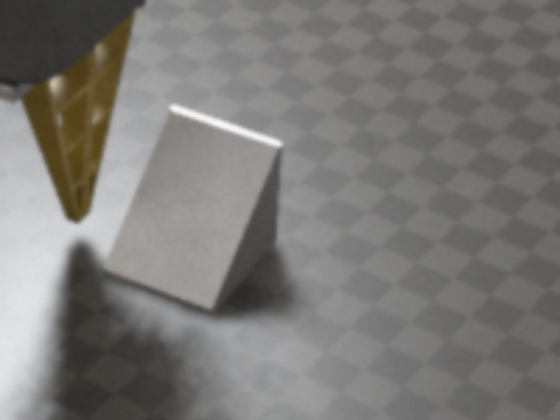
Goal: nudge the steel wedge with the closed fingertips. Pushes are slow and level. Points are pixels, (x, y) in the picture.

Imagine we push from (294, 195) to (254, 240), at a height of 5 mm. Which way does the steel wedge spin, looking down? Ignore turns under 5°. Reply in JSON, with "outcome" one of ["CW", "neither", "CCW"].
{"outcome": "CW"}
